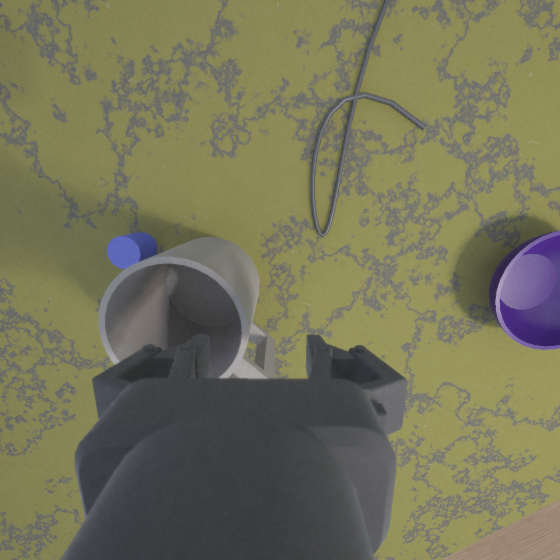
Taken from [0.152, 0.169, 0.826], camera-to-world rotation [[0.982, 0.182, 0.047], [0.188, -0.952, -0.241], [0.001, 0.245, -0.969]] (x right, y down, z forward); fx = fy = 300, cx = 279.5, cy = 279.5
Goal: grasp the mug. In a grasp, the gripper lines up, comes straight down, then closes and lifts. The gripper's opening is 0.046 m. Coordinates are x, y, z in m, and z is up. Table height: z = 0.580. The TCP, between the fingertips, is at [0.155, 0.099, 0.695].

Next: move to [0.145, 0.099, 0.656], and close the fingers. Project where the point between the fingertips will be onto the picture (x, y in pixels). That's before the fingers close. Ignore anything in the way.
[246, 319]

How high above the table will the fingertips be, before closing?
0.076 m

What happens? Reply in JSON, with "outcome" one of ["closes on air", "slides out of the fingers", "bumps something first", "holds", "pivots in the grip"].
{"outcome": "holds"}

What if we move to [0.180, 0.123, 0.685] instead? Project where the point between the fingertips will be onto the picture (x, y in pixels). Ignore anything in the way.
[318, 309]

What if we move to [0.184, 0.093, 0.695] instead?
[315, 372]
